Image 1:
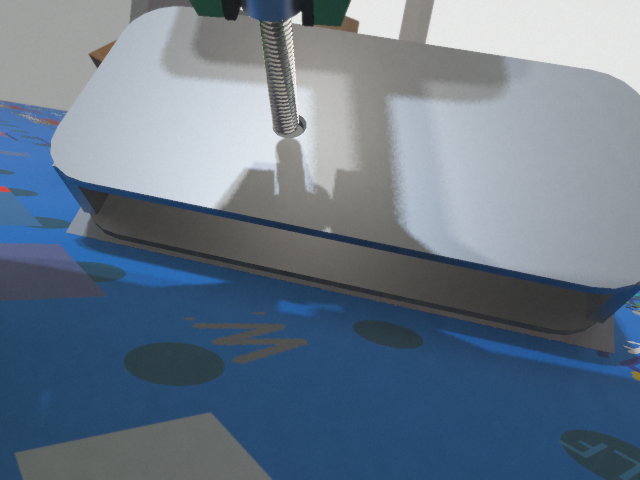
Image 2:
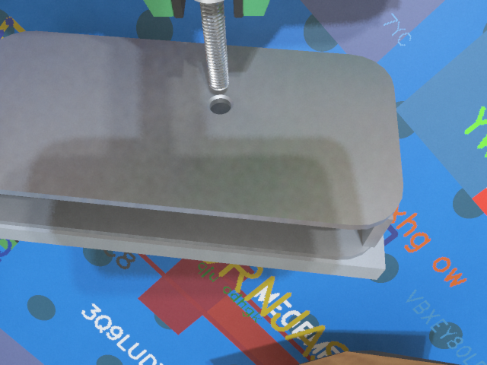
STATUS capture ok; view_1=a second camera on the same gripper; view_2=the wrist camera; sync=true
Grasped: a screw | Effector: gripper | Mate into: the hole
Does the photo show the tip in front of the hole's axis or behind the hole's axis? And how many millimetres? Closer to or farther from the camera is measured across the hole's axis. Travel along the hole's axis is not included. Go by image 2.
Behind, 3.5 mm
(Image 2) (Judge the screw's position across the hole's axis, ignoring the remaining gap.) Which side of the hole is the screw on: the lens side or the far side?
the far side
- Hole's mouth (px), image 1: (289,125)
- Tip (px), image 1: (285,125)
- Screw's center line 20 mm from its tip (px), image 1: (276,32)
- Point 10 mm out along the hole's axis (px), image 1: (285,85)
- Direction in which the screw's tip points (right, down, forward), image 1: [0.01, 0.51, 0.86]
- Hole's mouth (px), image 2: (220,104)
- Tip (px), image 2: (219,83)
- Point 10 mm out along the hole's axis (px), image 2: (217,74)
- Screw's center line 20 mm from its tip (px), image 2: (212,12)
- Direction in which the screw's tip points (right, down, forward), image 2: [0.01, 0.51, 0.86]
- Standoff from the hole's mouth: 3.5 mm
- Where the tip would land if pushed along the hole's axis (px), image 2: (220,94)
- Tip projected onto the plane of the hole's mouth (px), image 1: (287,139)
